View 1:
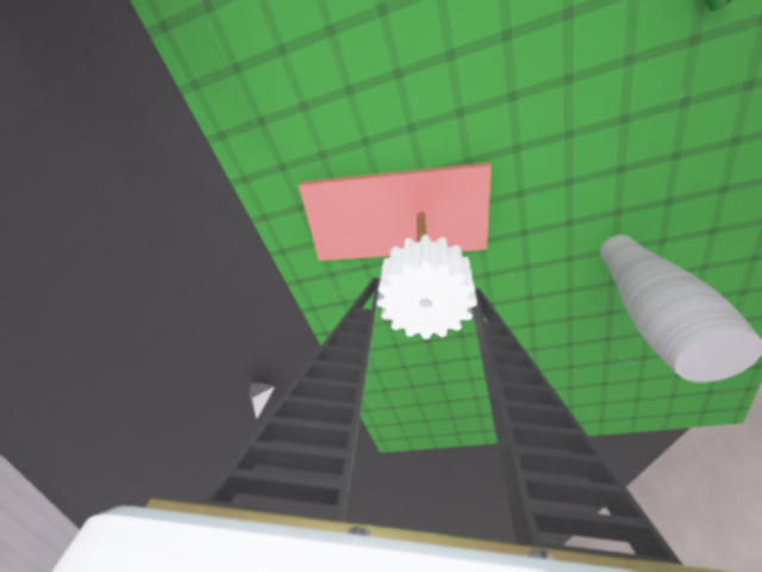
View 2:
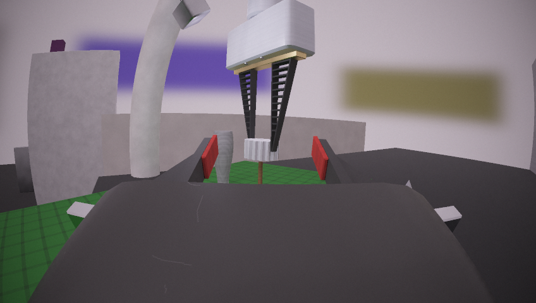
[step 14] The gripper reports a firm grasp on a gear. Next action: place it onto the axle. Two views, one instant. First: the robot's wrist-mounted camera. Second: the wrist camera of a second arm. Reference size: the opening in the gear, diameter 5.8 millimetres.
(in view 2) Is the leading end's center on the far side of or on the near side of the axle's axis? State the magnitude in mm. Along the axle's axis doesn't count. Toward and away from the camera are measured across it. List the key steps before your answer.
View 2: leading end at (261, 157), axle at (260, 161)
View 1: leading end at (425, 274), axle at (421, 265)
Let g be the gap along the axis, d the offset away from view 2's camera, and s the offset to the right in view 2
s ≈ 0.5 mm
In view 2 it looks 4.9 mm out along the axis: 0.98 g + 0.19 d = 4.9
In view 1 it looks 1.8 mm across the axis (right is positive): 0.72 d - 0.7 s = 1.8
Solving: g = 4.4 mm, d = 3.0 mm
Answer: far side, 3.0 mm
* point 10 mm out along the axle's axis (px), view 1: (421, 276)
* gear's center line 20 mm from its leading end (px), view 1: (425, 300)
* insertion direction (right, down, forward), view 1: [0.09, -0.58, 0.81]
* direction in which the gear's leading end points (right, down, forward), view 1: [0.10, -0.60, 0.80]
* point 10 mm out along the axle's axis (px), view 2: (260, 153)
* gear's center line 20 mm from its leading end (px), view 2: (262, 141)
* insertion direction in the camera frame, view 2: [-0.03, 0.99, 0.14]
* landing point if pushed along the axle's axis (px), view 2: (261, 161)
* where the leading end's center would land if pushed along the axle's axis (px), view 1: (425, 269)
